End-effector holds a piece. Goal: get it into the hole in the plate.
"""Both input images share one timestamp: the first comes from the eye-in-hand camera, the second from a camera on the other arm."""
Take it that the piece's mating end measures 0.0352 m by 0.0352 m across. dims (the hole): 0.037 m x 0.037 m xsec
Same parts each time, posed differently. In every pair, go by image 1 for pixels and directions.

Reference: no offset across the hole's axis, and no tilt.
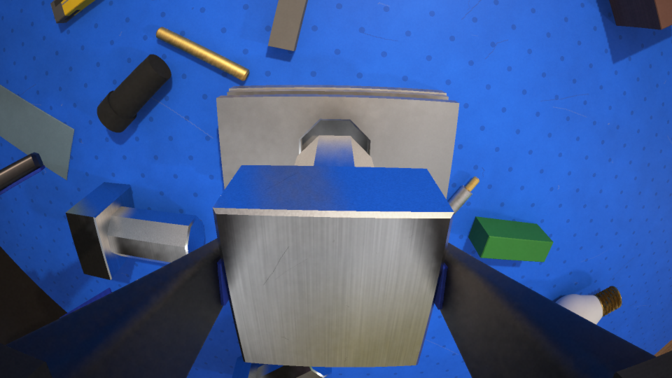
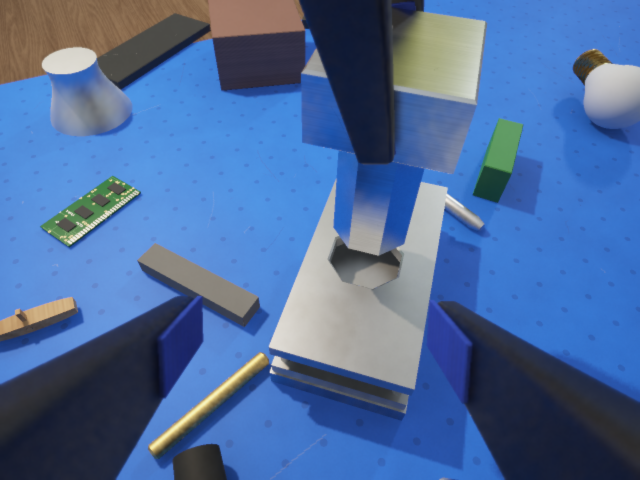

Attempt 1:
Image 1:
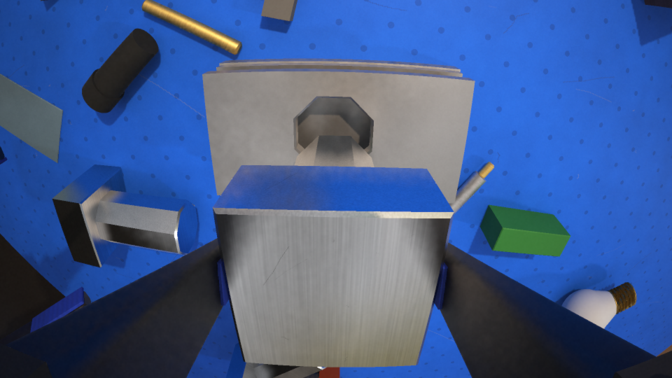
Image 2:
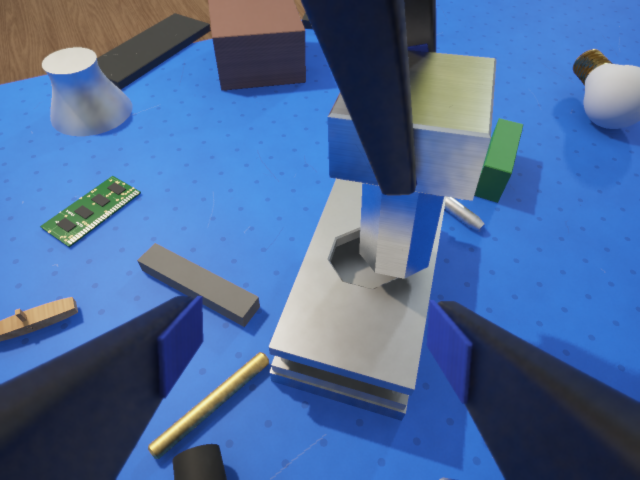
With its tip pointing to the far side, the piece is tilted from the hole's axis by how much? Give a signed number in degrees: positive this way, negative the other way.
4
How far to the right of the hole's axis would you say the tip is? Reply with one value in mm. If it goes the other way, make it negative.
2
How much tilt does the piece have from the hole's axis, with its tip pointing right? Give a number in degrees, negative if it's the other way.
-2
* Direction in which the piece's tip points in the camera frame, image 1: [0.00, -0.41, 0.91]
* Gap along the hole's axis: 9 mm

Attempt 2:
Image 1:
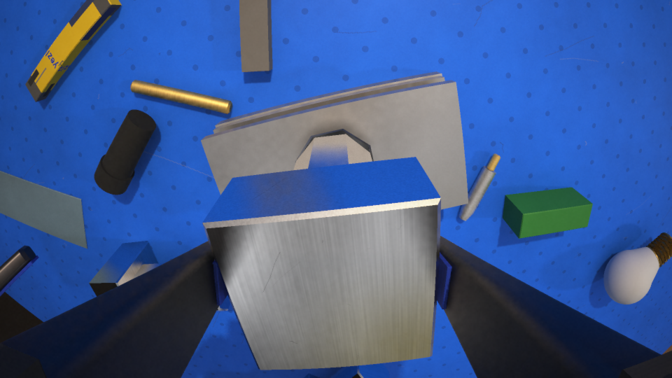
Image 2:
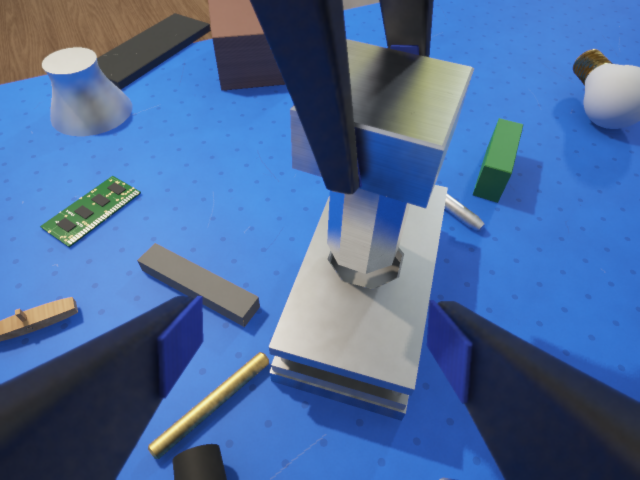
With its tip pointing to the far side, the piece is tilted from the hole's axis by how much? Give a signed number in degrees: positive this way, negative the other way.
0
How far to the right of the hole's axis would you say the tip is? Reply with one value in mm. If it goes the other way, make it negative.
-1
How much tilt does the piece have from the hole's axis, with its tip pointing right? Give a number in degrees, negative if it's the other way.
0
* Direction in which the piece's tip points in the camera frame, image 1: [0.00, -0.41, 0.91]
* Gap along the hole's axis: 9 mm

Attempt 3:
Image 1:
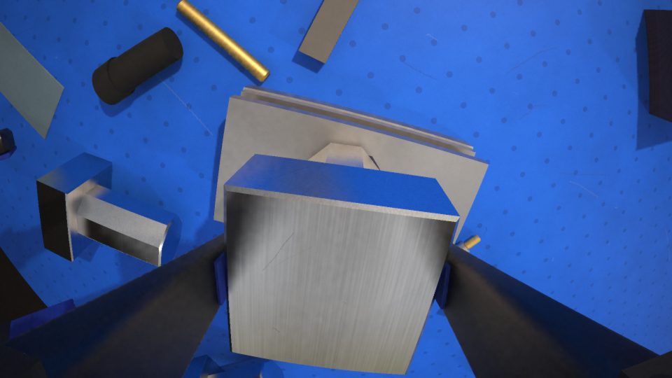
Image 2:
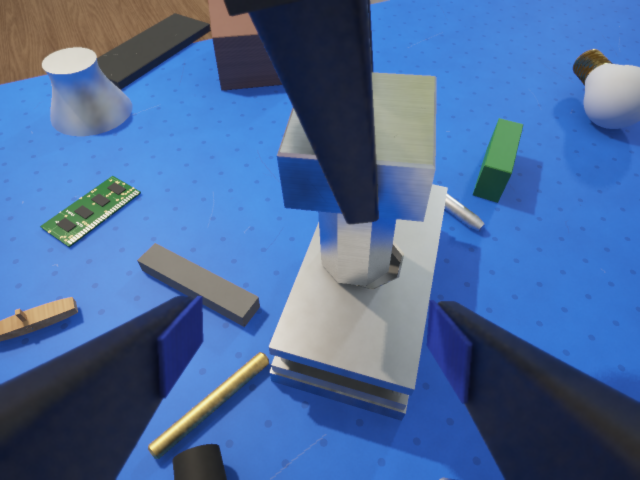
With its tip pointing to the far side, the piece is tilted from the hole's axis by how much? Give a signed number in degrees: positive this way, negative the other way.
3
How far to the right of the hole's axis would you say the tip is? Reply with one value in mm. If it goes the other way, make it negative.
-2
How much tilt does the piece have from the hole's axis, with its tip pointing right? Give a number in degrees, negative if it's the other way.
2
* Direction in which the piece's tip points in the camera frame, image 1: [0.05, -0.35, 0.94]
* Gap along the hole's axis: 1 mm
